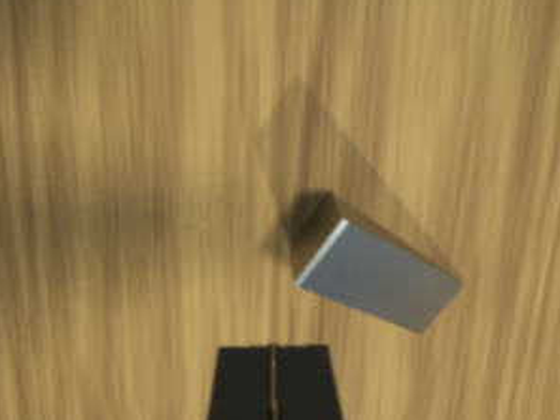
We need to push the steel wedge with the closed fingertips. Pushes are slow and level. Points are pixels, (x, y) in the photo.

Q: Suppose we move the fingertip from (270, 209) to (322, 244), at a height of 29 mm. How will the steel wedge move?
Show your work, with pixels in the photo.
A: In the photo, it goes mostly right.
The center of mass is at (362, 262). Projected to the push's height, it's at (369, 276).
The push's line passes through the center of mass.
Pushing right, through the center of mass, slides it with almost no turn.
Answer: It slides along with almost no turn.
